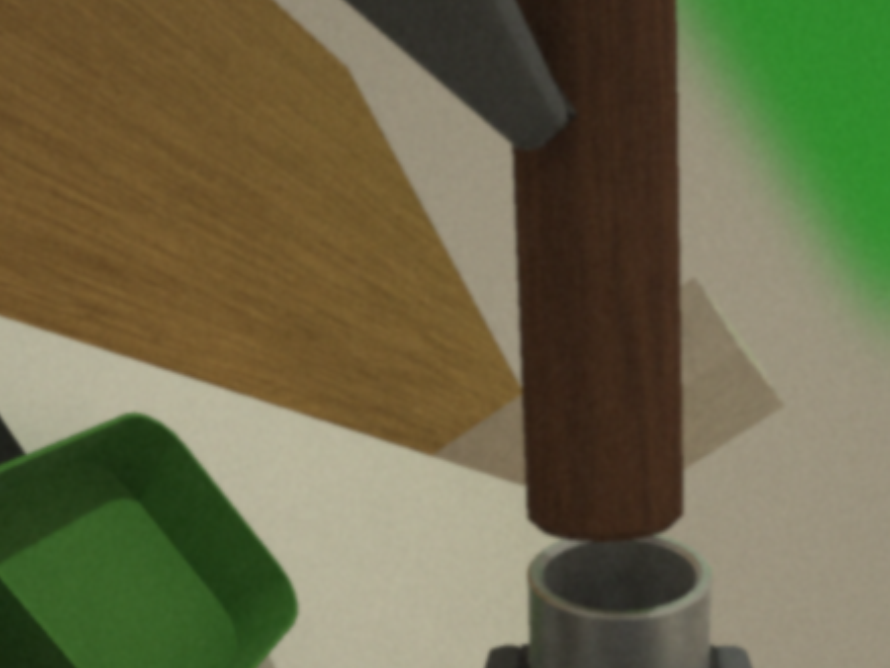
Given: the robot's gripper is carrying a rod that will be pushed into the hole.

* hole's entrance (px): (619, 568)
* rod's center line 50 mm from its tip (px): (594, 96)
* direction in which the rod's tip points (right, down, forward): [0.03, 0.99, 0.16]
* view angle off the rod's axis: 76°
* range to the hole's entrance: 12.7 cm
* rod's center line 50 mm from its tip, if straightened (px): (607, 88)
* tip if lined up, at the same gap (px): (620, 514)
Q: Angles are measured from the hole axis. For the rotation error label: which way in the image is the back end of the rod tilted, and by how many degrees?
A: Left, 2°
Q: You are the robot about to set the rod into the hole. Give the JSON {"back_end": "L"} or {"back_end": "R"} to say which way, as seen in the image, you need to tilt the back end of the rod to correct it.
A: {"back_end": "R"}
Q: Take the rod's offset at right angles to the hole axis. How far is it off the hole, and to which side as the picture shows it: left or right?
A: 2 mm to the left
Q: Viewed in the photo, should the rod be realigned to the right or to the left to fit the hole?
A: Right
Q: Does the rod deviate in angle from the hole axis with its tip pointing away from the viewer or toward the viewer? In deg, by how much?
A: toward, 11°
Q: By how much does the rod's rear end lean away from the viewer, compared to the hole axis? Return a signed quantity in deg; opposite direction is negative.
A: +11
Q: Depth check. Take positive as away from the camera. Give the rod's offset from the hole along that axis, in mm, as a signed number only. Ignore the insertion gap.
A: -3
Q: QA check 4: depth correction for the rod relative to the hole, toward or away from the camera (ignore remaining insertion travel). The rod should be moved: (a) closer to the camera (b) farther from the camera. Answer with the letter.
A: b
